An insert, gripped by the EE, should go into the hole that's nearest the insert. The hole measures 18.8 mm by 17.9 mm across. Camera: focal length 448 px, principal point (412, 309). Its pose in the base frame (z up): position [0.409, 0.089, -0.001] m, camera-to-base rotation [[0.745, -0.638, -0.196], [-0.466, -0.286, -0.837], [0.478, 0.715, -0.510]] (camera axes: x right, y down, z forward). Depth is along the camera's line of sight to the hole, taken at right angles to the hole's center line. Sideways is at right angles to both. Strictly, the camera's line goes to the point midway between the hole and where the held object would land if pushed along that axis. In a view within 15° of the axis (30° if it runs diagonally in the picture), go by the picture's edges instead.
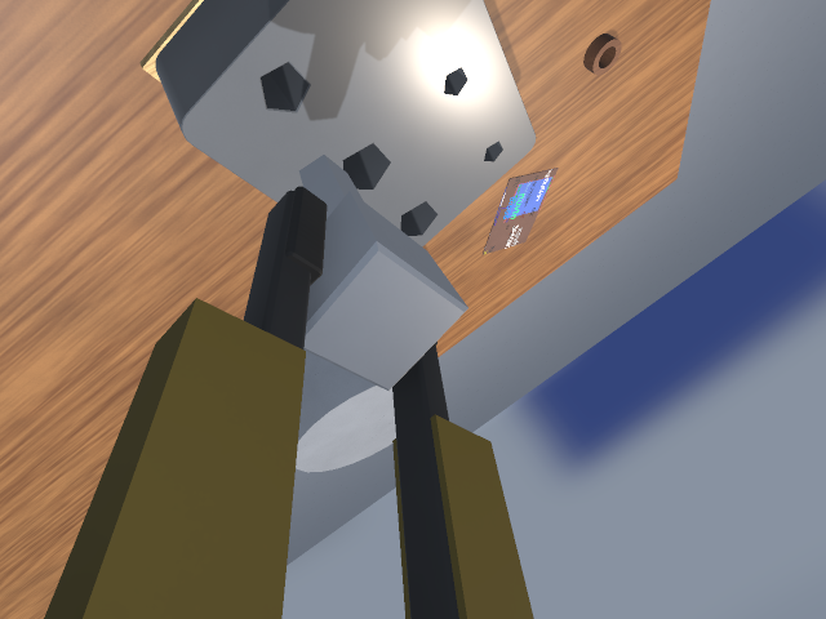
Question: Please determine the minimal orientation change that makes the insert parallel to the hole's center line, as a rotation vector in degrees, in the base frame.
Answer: [23, -2, 0]
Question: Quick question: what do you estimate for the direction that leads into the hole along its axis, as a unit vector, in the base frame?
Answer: [0.00, 0.00, -1.00]
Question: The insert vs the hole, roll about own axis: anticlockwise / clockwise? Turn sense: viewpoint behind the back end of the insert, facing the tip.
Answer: Anticlockwise
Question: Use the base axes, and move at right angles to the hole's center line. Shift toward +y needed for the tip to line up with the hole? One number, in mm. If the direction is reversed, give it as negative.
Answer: 10.8
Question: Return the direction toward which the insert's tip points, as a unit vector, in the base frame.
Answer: [-0.03, -0.38, -0.92]
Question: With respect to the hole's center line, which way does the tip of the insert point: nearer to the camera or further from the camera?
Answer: Further
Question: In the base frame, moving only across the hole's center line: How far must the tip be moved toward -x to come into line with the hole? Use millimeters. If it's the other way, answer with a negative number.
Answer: -9.5
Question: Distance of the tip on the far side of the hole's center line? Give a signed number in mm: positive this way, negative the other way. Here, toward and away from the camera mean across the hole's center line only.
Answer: 12.5
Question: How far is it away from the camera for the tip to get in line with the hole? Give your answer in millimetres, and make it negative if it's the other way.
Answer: -12.5
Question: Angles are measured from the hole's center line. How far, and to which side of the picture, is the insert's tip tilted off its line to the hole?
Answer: 3° to the right
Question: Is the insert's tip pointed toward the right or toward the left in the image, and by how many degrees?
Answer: Toward the right, 3°
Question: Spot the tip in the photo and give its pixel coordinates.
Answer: (323, 179)
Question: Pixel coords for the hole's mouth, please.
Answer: (284, 89)
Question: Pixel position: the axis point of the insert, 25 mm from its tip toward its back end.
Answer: (333, 203)
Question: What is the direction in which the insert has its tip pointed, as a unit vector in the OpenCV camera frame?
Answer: [-0.28, -0.53, 0.80]
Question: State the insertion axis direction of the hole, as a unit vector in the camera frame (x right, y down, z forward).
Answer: [-0.48, -0.72, 0.51]
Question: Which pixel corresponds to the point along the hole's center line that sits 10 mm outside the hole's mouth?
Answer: (293, 102)
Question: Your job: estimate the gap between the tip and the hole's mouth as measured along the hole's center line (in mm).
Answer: 38.7
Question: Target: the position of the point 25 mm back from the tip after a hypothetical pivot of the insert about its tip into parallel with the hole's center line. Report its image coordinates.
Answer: (351, 222)
